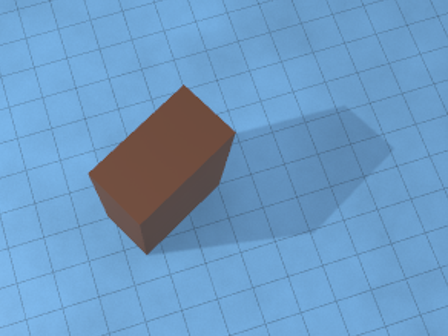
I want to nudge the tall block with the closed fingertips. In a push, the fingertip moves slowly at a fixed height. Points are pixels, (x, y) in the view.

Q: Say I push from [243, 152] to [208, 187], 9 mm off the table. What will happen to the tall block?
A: It slides, and turns clockwise by about 15° (seen from above).
